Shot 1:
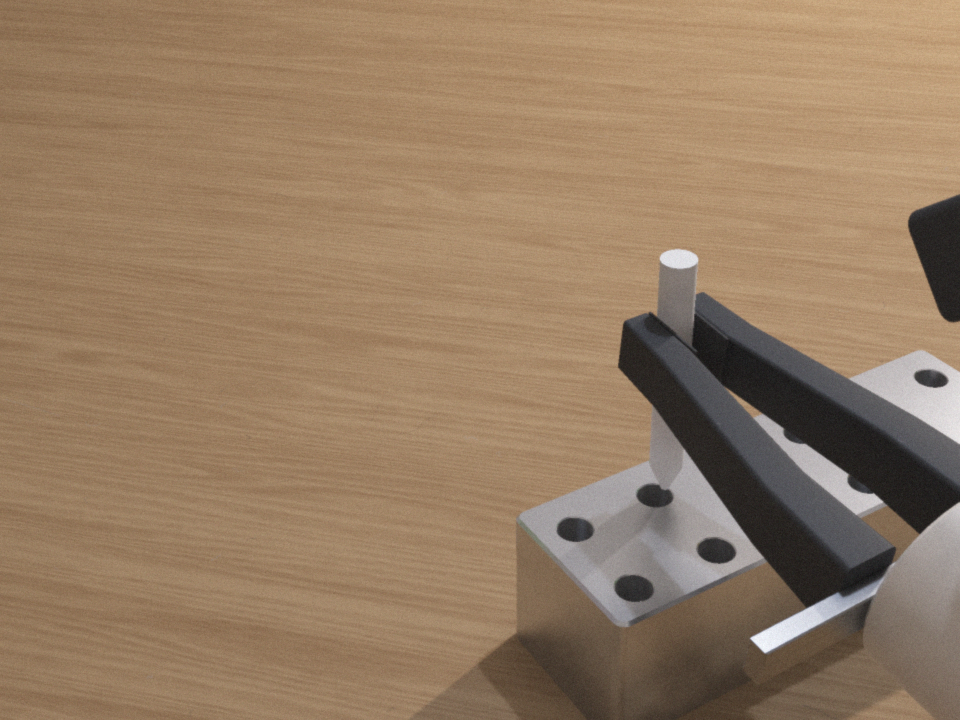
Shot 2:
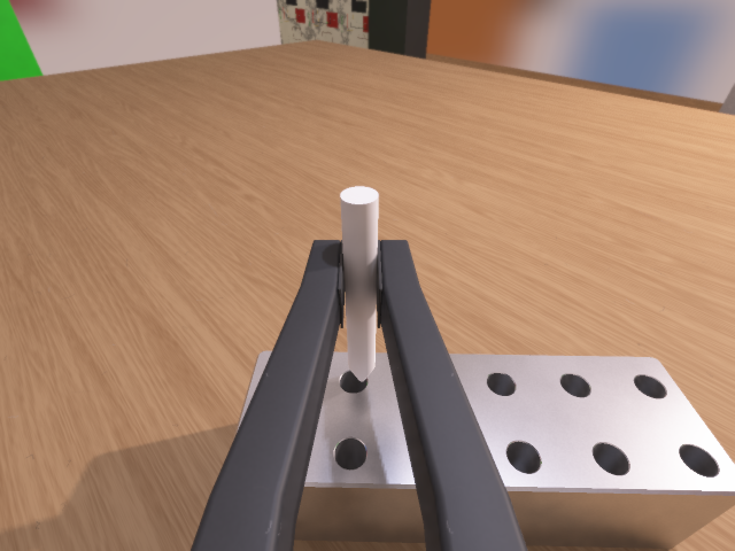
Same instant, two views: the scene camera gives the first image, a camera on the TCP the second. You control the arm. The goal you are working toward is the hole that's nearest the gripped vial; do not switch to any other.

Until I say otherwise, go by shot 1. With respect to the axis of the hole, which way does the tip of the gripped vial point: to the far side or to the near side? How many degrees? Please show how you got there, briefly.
Tip at (664, 487)
50 mm back along its center line: (672, 363)
If it were straight, that would be at (674, 362)
The difference has a component of 0.5 px to the near side
At about 1.78 px/mm, that's 0.5 / 1.78 = 0.3 mm
Its top leans asin(0.3 / 50) = 0° that way
Answer: 0 deg

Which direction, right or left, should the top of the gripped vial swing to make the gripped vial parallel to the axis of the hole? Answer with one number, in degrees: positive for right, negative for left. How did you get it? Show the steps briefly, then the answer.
Tip at (664, 487)
50 mm back along its center line: (672, 363)
If it were straight, that would be at (674, 362)
The difference has a component of 1.5 px left
At about 3.23 px/mm, that's 1.5 / 3.23 = 0.5 mm
Its top leans asin(0.5 / 50) = 1° that way, so its tip points right
Answer: 1

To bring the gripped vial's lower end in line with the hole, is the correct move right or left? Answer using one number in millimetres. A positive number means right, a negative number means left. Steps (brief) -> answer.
Tip at (664, 487), hole at (654, 495)
Gap along the axis ≈ 2.1 mm
Pushed straight in, it lands at (664, 492)
Its miss has a component of 9.3 px right
Scale that way ≈ 3.03 px/mm
Offset = 9.3 / 3.03 = 3.1 mm
Answer: -3.1

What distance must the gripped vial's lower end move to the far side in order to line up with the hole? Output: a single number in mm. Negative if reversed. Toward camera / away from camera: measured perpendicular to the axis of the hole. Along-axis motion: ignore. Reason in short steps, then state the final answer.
Shot 1: tip at (664, 487), hole at (654, 495)
Shot 2: tip at (361, 379), hole at (353, 381)
Let g be the gap along the axis, d the offset away from shot 1's camera, and s the offset to the right in shot 1
s ≈ 3.1 mm
In shot 1 it looks 2.9 mm out along the axis: 0.77 g + 0.63 d = 2.9
In shot 2 it looks 3.6 mm across the axis (right is positive): 0.68 d + 0.73 s = 3.6
Solving: g = 2.2 mm, d = 2.0 mm
Answer: -2.0
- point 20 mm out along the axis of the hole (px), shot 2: (353, 350)
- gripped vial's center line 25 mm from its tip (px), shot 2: (361, 339)
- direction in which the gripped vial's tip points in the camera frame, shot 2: [0.01, 0.78, 0.62]
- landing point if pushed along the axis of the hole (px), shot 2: (361, 382)

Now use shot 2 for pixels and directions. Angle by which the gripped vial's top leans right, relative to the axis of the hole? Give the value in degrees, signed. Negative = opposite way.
-1
